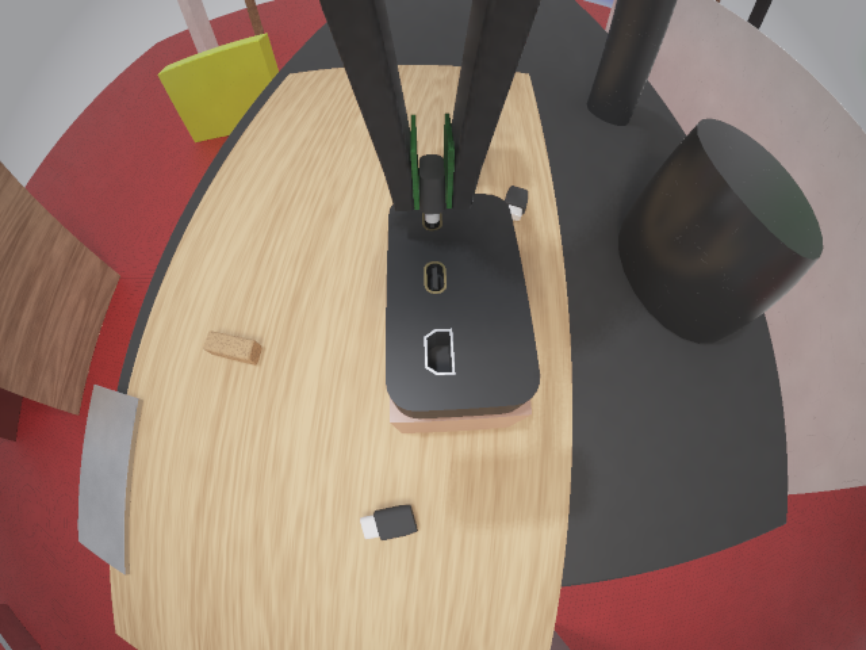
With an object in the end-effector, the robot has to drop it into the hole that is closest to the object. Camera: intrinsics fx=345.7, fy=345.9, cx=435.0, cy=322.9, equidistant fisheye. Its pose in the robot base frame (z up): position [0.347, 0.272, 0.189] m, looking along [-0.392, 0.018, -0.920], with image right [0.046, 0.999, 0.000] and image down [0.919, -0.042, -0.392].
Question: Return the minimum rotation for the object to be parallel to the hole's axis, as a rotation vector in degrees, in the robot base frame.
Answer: [0, 0, 0]

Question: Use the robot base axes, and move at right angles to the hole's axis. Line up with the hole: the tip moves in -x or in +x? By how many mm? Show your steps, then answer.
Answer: Move right ≈ -0.1 mm, along [0.03, 1.00, 0.00]
Move away from the camera ≈ -0.1 mm, along [-1.00, 0.03, 0.00]
x: -0.1 × 0.03 + -0.1 × -1.0 = 0.1 mm
So: 0.1 mm +x

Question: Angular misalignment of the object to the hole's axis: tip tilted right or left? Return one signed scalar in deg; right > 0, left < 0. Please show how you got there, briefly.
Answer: Tip at [432, 213]
20 mm back along its center line: [431, 179]
If it were straight, that would be at [431, 179]
The difference has a component of 0.0 px left
At about 2.57 px/mm, that's 0.0 / 2.57 = 0.0 mm
Its top leans asin(0.0 / 20) = 0° that way
So: 0

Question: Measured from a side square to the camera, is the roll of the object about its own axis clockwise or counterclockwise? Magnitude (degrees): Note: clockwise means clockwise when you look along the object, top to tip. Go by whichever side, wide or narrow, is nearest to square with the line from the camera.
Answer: 2° counterclockwise

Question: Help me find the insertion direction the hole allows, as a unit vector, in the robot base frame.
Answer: [0.00, 0.00, -1.00]
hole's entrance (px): [432, 217]
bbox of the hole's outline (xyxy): [424, 207, 440, 228]
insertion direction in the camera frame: [0.00, 0.39, 0.92]
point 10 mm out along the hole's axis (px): [431, 202]
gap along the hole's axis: 3.0 mm
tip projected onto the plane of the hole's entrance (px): [432, 217]
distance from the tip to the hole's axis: 0.1 mm
